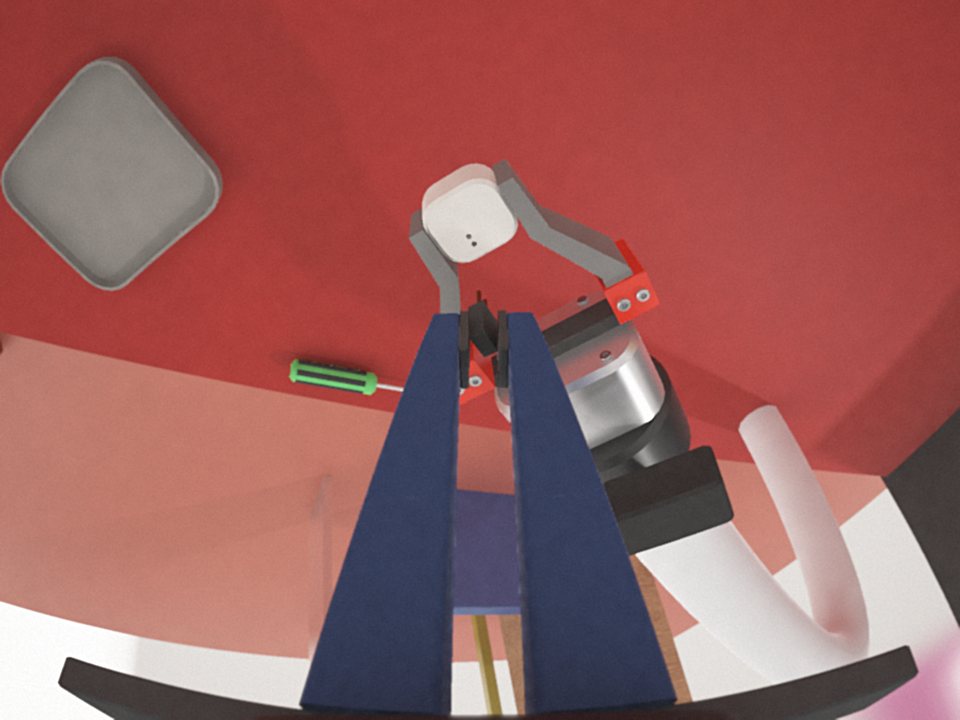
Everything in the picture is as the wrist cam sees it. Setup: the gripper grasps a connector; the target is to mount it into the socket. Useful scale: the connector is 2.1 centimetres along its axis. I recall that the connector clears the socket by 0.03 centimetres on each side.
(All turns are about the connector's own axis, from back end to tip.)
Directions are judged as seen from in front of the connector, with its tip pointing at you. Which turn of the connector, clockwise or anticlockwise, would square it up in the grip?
Anticlockwise
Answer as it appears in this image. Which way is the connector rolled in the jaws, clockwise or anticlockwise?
Anticlockwise
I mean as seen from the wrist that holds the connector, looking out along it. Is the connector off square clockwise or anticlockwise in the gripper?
Anticlockwise
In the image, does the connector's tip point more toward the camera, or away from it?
Away
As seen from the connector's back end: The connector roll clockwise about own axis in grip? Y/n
No
